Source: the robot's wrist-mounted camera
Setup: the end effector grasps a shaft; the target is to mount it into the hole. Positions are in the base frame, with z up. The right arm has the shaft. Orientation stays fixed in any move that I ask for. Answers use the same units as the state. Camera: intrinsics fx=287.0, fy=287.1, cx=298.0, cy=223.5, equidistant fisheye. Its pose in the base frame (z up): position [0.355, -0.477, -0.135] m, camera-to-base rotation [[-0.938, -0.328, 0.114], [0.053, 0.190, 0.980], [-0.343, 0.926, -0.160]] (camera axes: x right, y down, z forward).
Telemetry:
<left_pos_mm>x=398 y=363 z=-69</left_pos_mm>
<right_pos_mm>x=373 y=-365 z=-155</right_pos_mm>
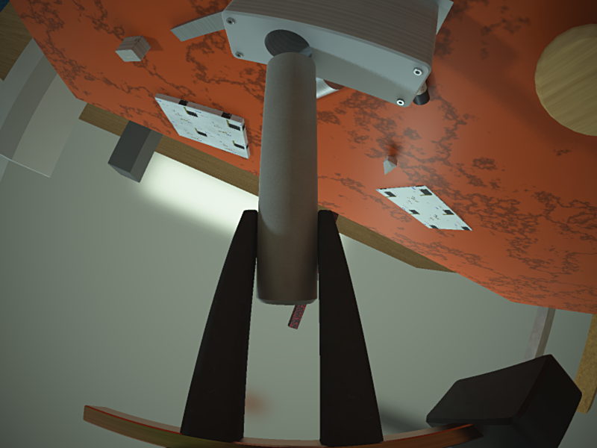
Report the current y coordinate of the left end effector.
363 mm

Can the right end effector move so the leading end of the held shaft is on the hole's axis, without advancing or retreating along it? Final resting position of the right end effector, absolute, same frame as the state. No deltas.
x=377 y=-371 z=-155
